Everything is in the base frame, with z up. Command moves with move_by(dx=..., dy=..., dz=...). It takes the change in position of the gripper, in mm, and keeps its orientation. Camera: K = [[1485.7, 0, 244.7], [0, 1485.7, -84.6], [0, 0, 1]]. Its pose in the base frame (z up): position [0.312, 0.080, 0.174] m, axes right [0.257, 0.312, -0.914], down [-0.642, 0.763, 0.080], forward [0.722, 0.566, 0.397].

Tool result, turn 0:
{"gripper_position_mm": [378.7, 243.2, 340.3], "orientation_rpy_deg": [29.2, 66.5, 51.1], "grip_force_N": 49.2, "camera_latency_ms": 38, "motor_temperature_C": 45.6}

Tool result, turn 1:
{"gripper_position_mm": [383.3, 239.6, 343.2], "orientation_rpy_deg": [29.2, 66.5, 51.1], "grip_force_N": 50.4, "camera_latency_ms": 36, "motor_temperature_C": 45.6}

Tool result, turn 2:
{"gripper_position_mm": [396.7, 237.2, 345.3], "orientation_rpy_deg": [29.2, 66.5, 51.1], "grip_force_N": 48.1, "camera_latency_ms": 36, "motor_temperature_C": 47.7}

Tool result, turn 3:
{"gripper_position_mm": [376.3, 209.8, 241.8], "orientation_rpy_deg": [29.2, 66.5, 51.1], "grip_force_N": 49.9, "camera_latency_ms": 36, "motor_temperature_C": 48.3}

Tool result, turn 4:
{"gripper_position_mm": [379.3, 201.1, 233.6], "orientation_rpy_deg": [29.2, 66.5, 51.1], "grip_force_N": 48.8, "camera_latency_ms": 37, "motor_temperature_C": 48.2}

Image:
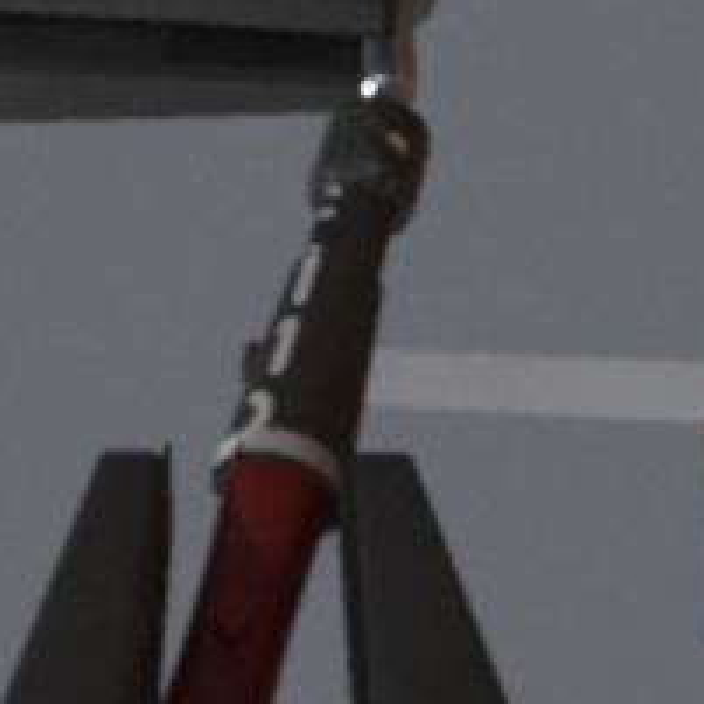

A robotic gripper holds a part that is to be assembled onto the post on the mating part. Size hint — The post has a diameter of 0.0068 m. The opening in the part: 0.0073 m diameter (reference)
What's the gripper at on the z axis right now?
233.6
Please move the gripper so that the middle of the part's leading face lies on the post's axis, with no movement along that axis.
move_by(dx=0.3, dy=-0.5, dz=-1.6)
